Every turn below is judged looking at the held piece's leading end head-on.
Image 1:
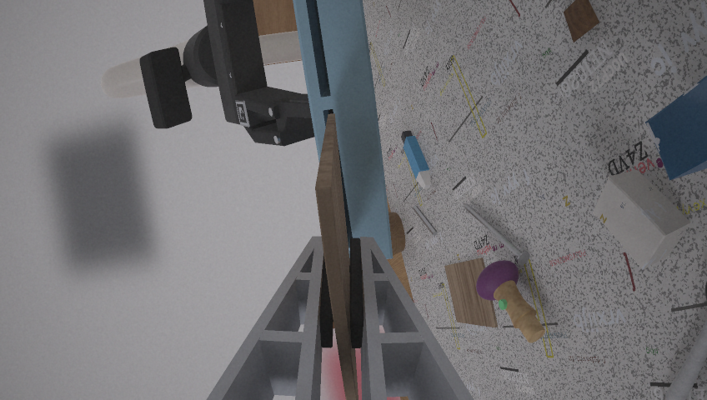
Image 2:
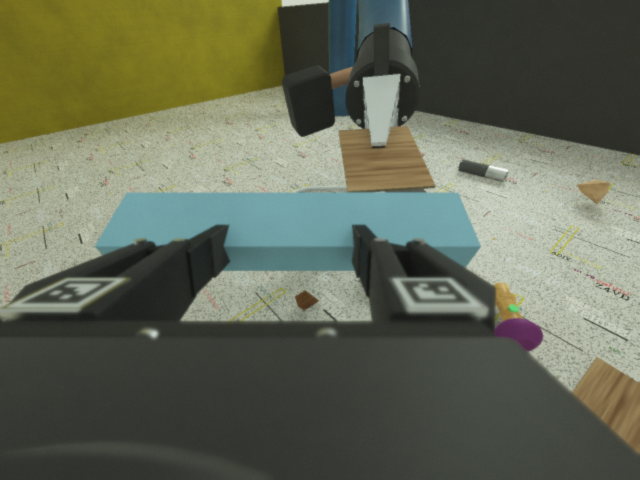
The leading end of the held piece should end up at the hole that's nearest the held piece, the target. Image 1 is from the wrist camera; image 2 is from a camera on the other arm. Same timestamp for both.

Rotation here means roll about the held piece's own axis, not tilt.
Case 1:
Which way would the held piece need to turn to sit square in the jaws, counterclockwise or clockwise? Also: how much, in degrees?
6.2° counterclockwise
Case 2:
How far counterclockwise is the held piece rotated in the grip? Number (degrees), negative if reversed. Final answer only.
-6.2
